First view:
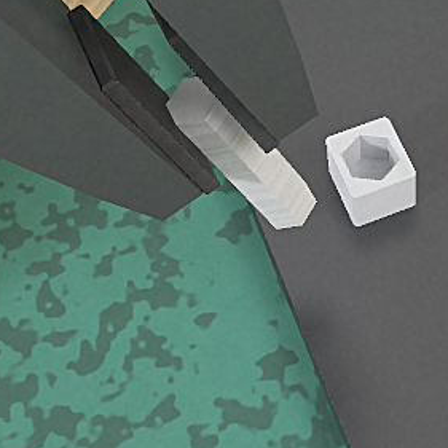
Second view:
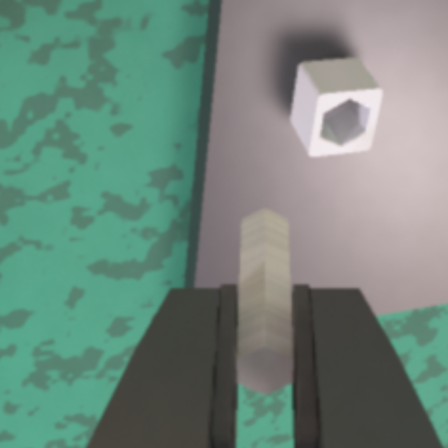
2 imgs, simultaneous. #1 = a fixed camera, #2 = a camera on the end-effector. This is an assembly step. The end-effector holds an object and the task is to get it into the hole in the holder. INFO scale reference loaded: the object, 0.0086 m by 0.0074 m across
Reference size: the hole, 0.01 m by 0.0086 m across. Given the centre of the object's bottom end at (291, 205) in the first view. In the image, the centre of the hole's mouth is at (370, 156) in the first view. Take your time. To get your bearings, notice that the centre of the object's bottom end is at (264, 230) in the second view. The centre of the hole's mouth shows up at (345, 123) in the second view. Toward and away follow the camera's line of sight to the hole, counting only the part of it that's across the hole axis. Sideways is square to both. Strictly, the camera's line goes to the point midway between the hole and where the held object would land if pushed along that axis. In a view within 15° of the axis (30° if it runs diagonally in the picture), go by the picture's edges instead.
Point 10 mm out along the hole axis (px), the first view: (368, 123)
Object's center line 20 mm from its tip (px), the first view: (232, 141)
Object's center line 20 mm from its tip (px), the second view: (264, 313)
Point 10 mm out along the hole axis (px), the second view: (368, 159)
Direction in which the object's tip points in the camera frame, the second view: [0.00, -0.46, 0.89]
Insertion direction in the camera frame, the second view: [-0.31, -0.55, 0.77]
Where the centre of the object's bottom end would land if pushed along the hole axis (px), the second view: (243, 183)
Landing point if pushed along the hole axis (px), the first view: (297, 242)
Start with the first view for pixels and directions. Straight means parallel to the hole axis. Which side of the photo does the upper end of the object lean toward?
The left.
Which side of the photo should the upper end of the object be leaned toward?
The right.
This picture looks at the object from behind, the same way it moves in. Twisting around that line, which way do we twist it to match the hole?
Clockwise.
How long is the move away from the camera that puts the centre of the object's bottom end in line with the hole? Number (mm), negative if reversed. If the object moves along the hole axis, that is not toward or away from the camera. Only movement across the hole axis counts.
14.9
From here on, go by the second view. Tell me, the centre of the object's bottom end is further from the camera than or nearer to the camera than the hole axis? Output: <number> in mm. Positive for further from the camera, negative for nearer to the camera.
1.0
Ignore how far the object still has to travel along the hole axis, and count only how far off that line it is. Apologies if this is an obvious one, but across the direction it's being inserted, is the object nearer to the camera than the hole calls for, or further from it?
further
